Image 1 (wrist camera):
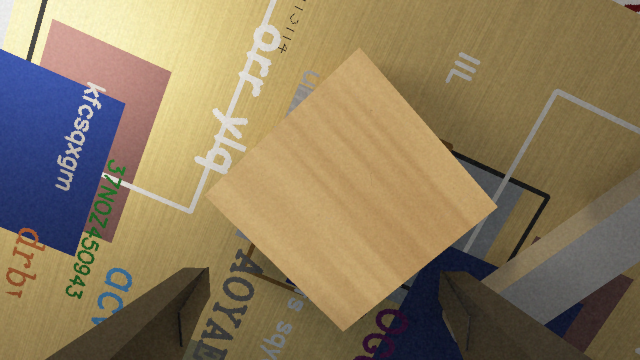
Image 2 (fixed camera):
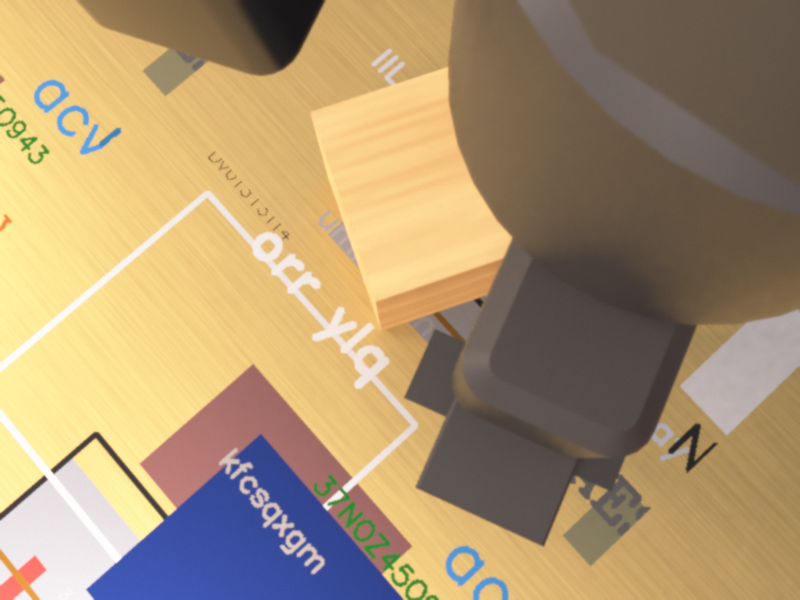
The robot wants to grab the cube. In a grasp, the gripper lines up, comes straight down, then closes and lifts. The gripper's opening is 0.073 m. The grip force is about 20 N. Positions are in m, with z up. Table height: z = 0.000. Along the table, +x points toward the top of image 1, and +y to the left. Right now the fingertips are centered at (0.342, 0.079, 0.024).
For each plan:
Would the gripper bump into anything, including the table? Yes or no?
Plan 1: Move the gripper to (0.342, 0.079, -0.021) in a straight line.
Yes
